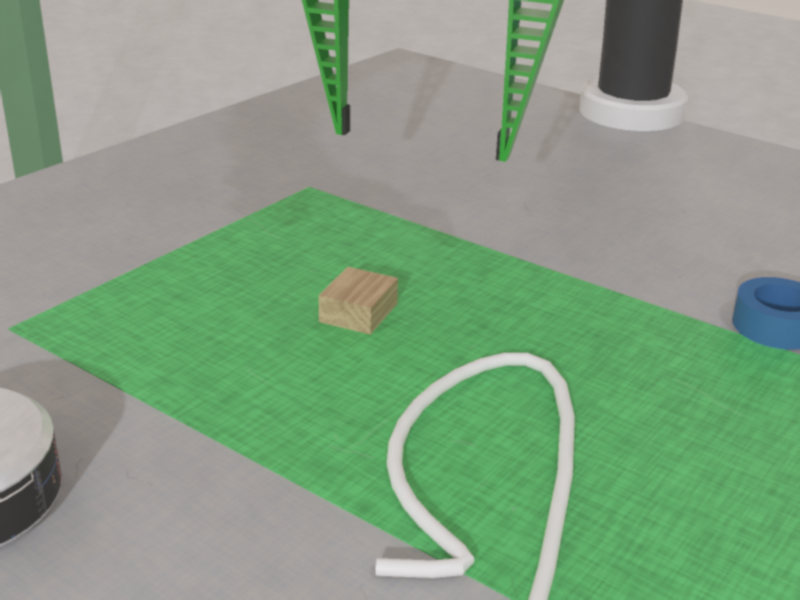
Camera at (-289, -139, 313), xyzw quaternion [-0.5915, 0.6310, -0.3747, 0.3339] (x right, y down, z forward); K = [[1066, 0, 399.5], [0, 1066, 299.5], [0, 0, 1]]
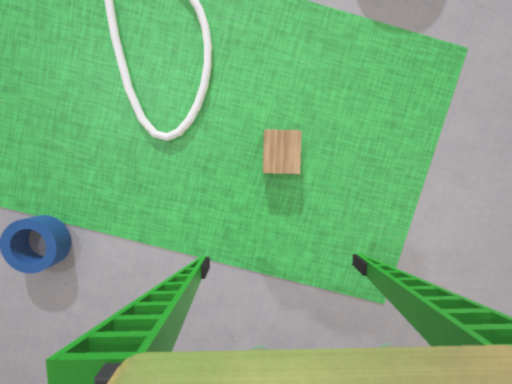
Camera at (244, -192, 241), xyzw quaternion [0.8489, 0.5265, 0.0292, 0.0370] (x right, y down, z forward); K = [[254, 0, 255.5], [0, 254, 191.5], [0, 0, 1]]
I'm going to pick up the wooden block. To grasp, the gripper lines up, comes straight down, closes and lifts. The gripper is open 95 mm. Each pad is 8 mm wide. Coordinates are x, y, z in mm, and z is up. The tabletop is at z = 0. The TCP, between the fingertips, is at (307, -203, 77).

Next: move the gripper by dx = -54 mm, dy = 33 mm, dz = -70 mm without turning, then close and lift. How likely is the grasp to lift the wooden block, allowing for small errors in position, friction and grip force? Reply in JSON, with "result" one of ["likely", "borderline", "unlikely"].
{"result": "likely"}

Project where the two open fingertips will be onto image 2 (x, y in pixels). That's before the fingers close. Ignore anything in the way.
(227, 167) and (331, 165)

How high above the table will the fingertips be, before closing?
7 mm
